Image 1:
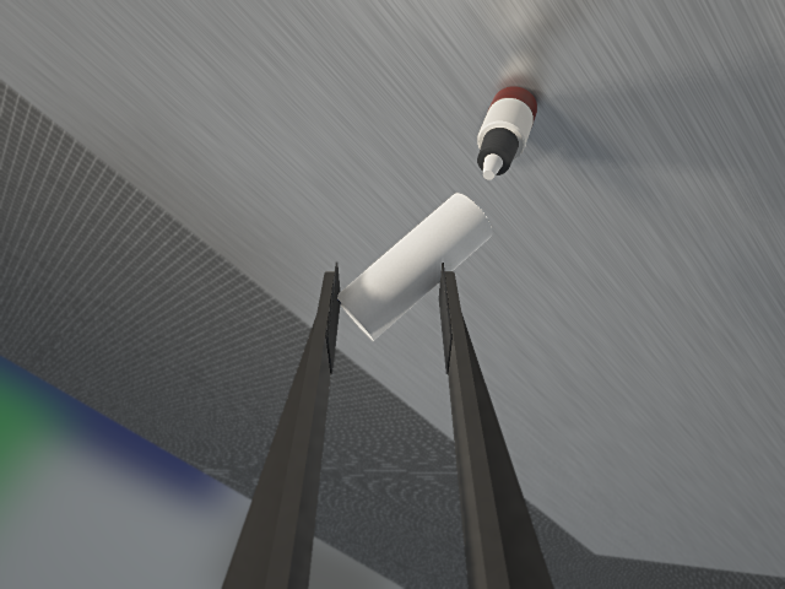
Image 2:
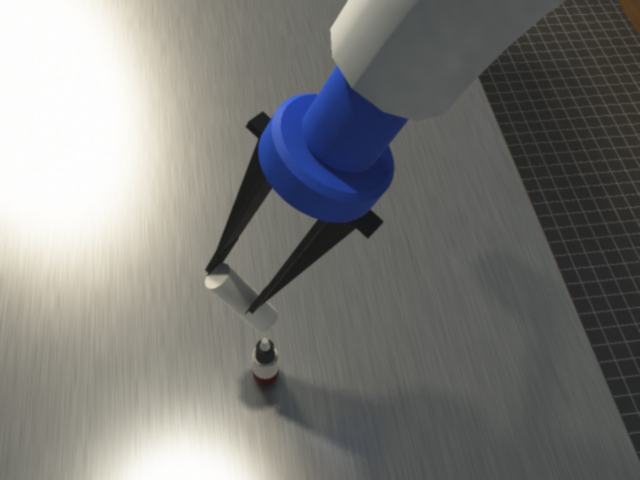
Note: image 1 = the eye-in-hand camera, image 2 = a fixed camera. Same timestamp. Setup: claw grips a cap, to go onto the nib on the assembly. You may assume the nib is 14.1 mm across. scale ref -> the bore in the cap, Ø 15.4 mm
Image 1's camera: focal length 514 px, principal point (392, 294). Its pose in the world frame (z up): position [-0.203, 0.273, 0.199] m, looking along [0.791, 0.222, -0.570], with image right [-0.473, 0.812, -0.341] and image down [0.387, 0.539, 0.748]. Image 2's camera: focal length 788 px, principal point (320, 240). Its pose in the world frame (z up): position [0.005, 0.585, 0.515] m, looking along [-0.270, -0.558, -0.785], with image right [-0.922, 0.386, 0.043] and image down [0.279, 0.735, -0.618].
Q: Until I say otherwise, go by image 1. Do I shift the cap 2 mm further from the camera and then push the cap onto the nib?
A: Not yet. Tilt the cap's tail end 26.7 degrees to the right and 23.0 degrees nearer to the camera, pivoting on its leading end. Then make that move, and push it straight on.
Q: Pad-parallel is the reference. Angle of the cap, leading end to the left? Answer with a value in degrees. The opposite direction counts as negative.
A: -48.1
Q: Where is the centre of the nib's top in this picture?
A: (488, 175)
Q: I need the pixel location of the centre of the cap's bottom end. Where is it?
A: (472, 215)
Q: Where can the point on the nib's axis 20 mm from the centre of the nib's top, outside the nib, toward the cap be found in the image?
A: (475, 210)
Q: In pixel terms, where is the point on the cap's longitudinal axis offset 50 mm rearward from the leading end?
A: (361, 312)
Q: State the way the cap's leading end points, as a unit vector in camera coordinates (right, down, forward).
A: [0.74, -0.65, 0.14]
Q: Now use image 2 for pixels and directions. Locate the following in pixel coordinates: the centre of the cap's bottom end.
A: (266, 320)
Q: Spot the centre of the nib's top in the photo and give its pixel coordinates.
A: (264, 340)
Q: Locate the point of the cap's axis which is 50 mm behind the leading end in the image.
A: (220, 278)
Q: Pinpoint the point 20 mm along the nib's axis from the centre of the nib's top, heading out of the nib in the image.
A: (264, 325)
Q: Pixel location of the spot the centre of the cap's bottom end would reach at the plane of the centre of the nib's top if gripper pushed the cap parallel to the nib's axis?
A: (266, 339)
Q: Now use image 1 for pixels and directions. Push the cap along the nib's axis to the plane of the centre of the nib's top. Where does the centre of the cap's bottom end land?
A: (489, 171)
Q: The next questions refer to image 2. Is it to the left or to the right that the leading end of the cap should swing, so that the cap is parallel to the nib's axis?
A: left
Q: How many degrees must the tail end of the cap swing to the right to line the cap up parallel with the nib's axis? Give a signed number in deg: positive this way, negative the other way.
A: 33.9
